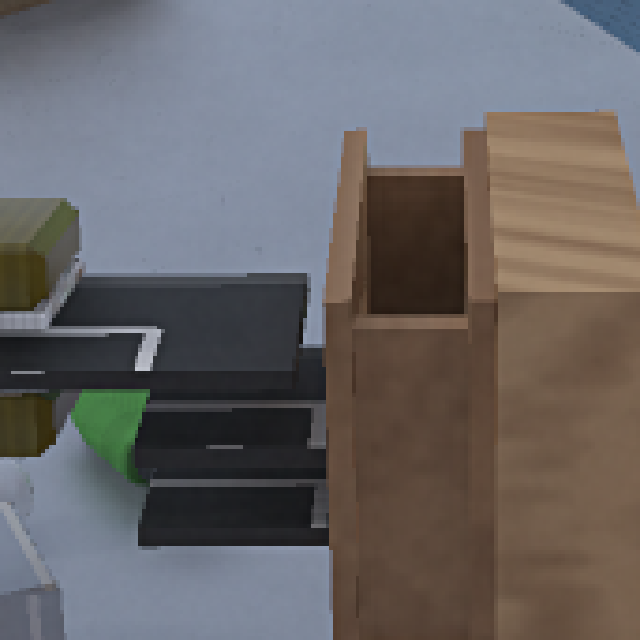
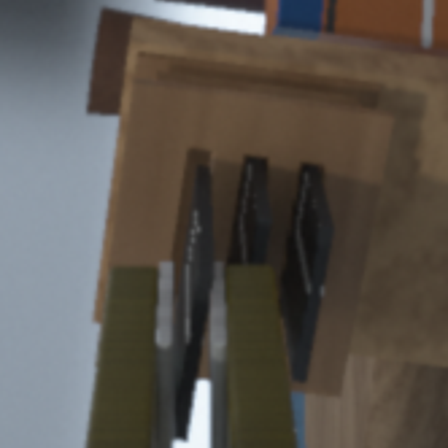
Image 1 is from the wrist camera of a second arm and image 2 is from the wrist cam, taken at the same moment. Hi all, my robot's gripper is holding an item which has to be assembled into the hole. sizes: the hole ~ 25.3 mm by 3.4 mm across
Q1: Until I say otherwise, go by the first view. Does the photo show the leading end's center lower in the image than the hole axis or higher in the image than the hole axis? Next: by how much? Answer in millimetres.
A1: Lower, 0.4 mm
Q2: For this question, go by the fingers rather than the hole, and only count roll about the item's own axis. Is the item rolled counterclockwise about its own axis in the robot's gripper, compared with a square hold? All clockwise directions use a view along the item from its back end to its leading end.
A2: No
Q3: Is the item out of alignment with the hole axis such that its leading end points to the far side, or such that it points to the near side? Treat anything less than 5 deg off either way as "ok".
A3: ok
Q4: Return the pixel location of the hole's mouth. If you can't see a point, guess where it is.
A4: (337, 324)
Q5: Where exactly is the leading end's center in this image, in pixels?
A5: (302, 328)
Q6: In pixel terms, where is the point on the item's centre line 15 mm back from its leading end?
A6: (151, 329)
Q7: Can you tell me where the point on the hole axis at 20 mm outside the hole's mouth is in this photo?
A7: (135, 326)
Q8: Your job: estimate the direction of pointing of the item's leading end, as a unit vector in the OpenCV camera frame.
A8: [1.00, -0.01, 0.00]
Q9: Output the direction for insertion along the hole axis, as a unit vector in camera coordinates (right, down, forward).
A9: [1.00, -0.01, 0.00]
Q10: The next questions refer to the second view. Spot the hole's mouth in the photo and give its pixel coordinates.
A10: (190, 227)
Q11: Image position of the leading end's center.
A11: (192, 238)
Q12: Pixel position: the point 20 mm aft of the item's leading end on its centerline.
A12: (192, 307)
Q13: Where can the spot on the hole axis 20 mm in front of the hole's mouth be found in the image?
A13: (189, 294)
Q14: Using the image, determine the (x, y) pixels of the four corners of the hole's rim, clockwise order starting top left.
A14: (190, 149), (212, 152), (189, 301), (168, 299)
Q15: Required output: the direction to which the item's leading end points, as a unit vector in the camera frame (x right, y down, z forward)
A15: [0.00, -0.23, 0.97]
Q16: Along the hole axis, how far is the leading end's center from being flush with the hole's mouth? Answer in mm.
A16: 3.4 mm
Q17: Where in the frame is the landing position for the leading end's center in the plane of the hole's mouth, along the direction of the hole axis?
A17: (192, 227)
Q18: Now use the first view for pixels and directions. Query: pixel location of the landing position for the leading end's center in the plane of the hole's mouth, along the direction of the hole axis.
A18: (337, 328)
